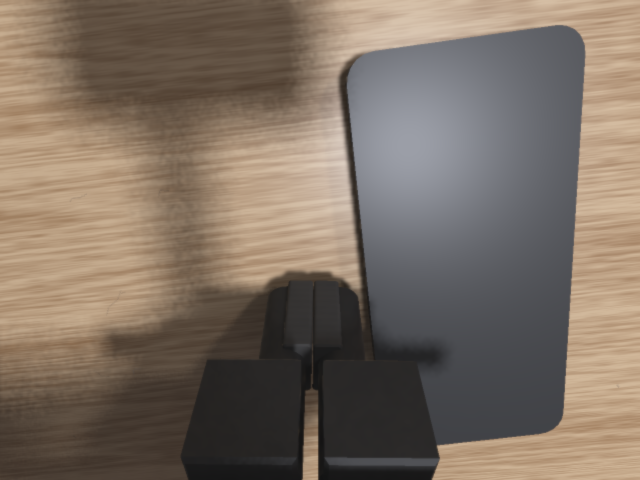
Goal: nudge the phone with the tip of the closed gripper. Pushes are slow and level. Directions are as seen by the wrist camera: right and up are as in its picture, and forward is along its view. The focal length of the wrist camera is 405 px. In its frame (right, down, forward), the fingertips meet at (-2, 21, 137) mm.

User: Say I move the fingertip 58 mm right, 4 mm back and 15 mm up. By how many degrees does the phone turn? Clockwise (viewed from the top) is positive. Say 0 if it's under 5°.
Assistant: 0

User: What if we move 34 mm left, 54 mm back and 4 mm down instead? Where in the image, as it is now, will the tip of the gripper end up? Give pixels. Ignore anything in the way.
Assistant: (143, 360)

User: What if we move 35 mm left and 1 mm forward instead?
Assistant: (210, 302)
